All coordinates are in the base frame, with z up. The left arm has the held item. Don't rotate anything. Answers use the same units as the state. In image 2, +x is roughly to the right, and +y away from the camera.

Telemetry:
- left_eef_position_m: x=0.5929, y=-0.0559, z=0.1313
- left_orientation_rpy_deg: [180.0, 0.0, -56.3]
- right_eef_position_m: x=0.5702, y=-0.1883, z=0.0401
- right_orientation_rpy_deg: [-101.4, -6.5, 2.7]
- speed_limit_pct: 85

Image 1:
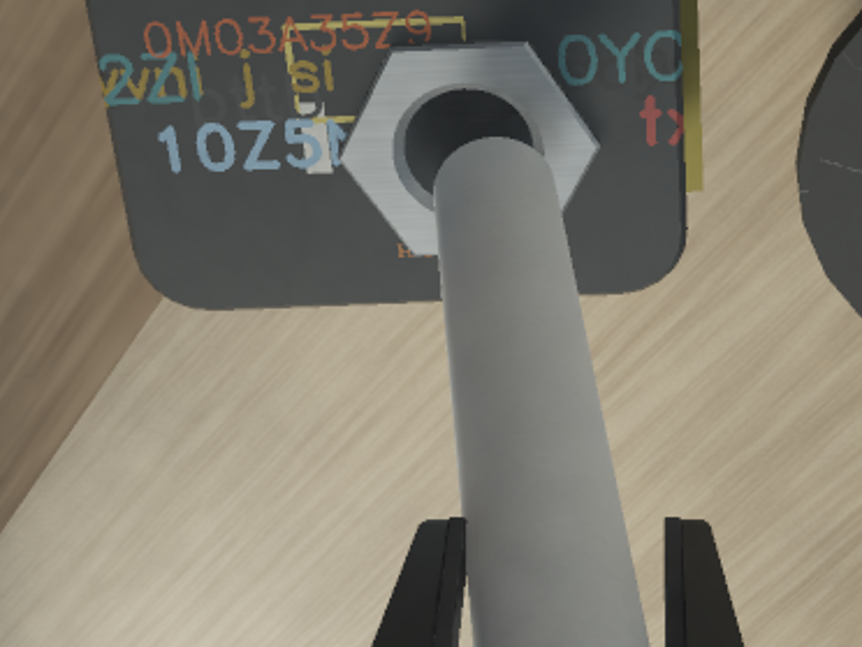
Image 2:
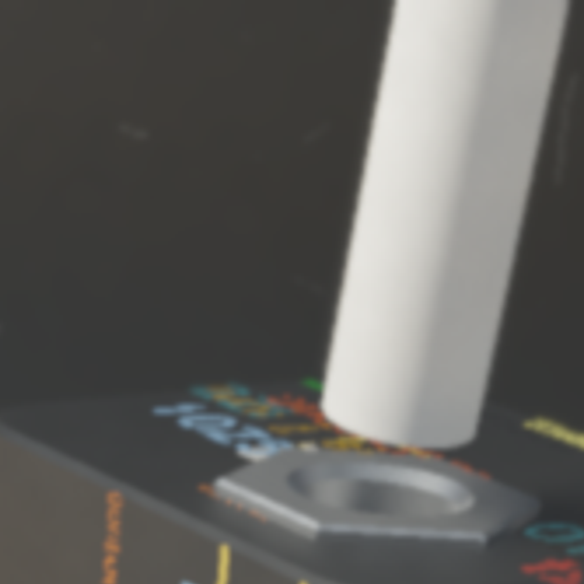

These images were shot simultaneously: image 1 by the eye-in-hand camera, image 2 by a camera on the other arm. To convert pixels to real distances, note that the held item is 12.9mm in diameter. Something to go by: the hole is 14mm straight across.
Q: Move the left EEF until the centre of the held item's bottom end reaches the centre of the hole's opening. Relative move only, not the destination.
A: x=-0.0007, y=0.0034, z=-0.0070

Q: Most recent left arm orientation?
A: [180.0, 0.0, -56.3]
